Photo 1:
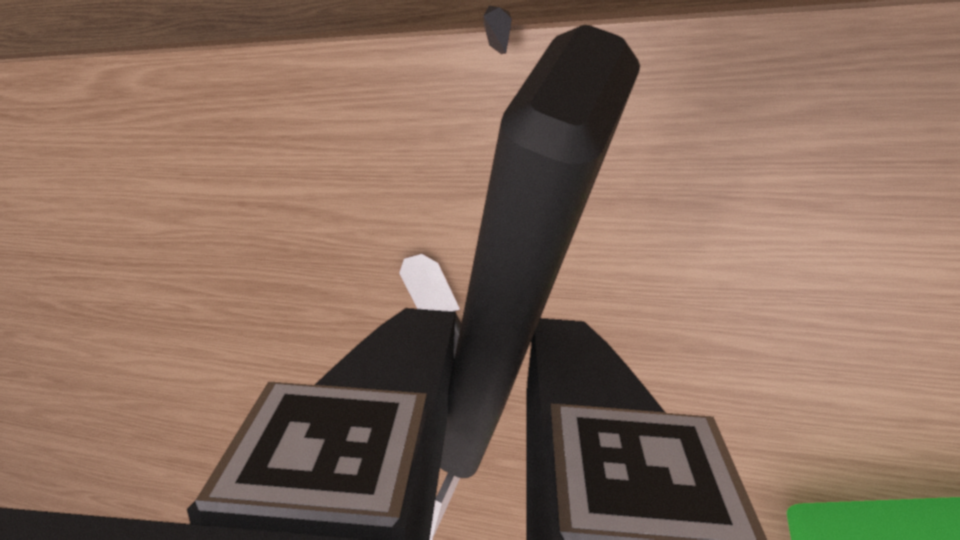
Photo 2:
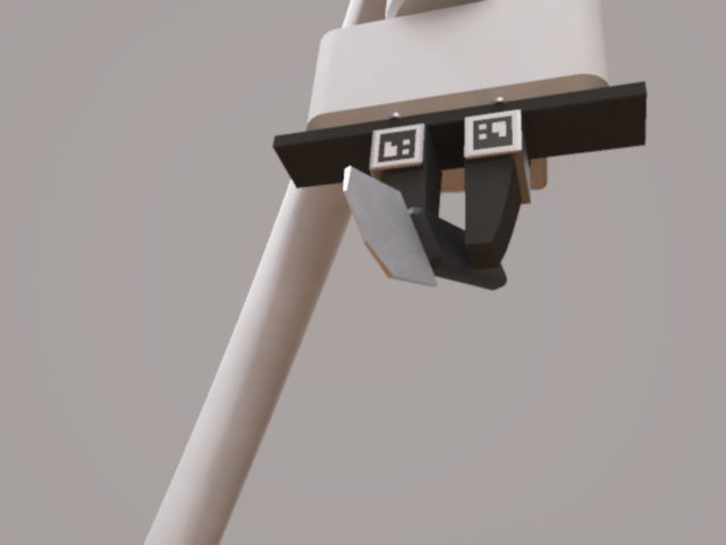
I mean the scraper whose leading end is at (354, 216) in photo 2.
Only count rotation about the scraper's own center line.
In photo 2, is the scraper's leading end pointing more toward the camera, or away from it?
Toward
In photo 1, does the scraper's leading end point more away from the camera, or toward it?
Away
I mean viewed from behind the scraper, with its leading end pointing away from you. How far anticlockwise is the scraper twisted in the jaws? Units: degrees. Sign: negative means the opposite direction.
-19.1
